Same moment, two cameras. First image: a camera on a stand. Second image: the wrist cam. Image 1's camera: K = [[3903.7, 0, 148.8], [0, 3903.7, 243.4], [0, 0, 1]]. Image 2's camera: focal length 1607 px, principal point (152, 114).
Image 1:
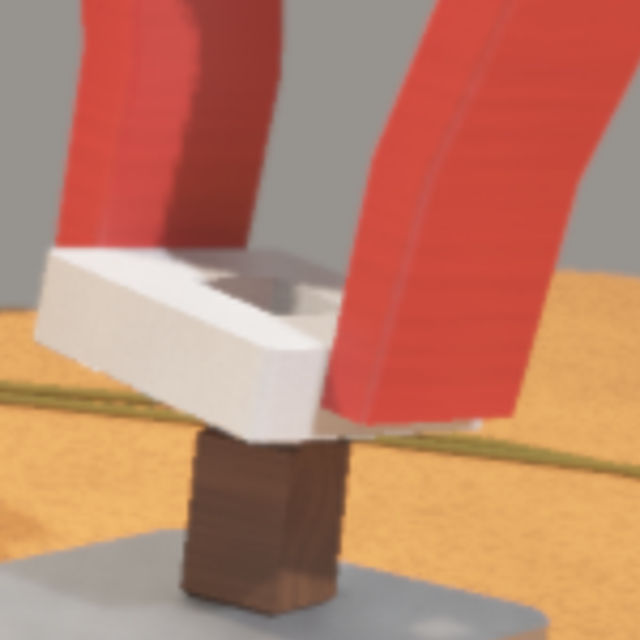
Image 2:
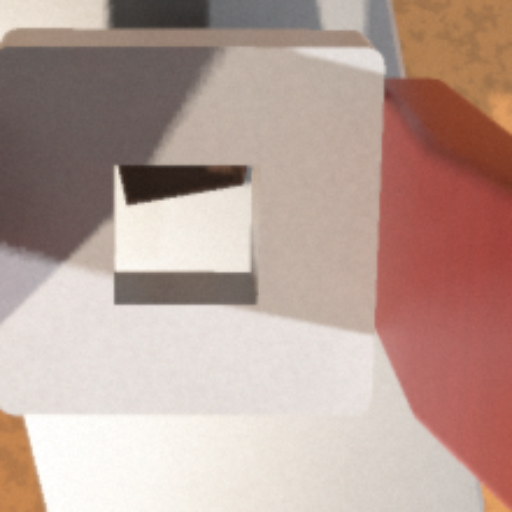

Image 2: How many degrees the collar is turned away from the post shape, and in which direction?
12° clockwise
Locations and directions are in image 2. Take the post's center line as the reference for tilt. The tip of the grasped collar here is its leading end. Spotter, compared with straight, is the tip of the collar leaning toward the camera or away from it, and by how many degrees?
Away from the camera, 3°
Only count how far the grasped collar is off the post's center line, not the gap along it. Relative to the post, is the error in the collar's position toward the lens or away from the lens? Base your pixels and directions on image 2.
Away from the lens
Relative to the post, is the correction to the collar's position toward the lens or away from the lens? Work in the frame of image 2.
Toward the lens
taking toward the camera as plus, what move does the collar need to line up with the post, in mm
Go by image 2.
+4 mm
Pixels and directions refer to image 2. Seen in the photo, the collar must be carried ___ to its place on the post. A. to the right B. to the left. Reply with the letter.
B
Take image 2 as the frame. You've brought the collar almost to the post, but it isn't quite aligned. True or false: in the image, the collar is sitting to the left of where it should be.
False
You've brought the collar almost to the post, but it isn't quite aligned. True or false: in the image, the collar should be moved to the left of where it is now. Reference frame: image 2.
True
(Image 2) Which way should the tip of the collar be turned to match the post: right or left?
Right
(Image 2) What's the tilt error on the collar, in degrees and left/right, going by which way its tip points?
6° left
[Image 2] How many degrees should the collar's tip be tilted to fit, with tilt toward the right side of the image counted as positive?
6°
